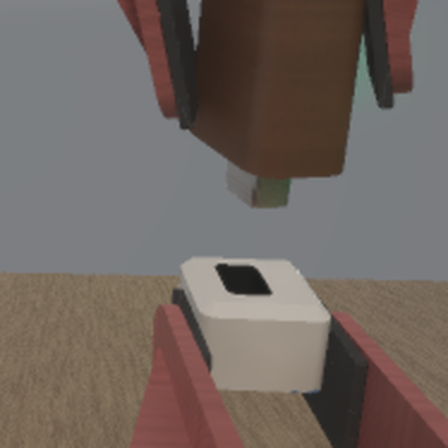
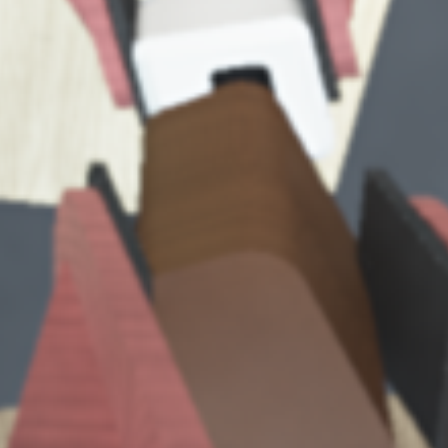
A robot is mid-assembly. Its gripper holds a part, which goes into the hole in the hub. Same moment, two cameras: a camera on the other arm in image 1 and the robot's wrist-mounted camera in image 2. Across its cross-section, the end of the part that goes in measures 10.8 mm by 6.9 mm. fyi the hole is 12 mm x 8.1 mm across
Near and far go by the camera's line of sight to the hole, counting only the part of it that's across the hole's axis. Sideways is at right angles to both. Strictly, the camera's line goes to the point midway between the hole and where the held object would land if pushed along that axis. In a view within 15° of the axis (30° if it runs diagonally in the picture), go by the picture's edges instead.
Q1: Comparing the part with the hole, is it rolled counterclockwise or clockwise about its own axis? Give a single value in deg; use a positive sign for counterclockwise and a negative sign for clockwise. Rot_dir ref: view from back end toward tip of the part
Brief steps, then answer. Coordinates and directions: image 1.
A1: Across its tip, its midline runs from [238, 197] to [273, 195]
Matched to the hole, that would run from [236, 196] to [274, 197]
So it's rolled about 13° counterclockwise
Answer: 13
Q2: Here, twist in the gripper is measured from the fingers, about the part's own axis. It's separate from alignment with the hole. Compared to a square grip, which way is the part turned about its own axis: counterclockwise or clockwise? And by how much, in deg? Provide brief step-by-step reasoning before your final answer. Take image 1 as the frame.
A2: Across its tip, its midline runs from [238, 197] to [273, 195]
Square in the fingers, that would run from [236, 194] to [275, 199]
So it's rolled about 31° counterclockwise
Answer: counterclockwise, 31°
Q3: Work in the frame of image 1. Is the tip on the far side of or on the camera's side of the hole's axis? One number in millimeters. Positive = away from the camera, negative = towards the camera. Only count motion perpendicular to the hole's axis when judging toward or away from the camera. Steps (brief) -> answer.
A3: Image 1: tip at [255, 196], hole at [242, 279]
Image 2: tip at [247, 156], hole at [247, 104]
Let g be the gap along the axis, d the offset away from image 1's camera, and s the offset to the right in image 1
s ≈ 0.7 mm
In image 1 it looks 14.5 mm out along the axis: 0.9 g + 0.44 d = 14.5
In image 2 it looks 6.3 mm out along the axis: 0.48 g + 0.87 d - 0.13 s = 6.3
Solving: g = 17.1 mm, d = -2.1 mm
Answer: -2.1
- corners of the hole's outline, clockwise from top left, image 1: [212, 263], [255, 265], [275, 296], [228, 294]
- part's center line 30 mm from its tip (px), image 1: [274, 28]
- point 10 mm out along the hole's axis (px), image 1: [248, 228]
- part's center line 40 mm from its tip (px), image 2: [261, 369]
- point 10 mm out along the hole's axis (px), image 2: [249, 142]
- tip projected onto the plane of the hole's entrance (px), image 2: [243, 90]
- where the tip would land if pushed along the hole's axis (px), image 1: [246, 284]
